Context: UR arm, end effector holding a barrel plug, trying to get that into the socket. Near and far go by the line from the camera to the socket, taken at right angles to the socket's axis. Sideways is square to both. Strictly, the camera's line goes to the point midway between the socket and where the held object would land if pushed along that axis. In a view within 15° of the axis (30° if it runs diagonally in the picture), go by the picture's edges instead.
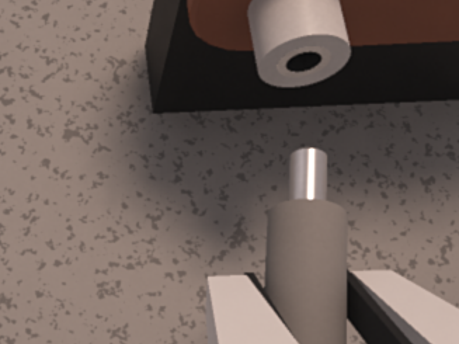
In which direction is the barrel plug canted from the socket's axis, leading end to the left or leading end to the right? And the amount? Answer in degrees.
10° right
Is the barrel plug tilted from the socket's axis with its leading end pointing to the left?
no
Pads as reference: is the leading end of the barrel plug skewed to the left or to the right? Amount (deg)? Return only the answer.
11° right
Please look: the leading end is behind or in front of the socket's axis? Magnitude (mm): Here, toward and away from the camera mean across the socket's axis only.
2.8 mm in front
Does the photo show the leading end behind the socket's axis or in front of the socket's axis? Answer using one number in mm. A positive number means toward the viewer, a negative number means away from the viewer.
2.8
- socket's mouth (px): [303, 61]
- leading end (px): [308, 153]
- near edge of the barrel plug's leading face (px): [307, 146]
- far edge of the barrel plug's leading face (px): [309, 159]
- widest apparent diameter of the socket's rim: 37 px
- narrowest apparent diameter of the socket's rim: 19 px
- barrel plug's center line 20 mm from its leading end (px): [305, 270]
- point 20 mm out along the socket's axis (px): [325, 166]
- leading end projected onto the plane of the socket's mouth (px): [288, 56]
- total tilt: 11°
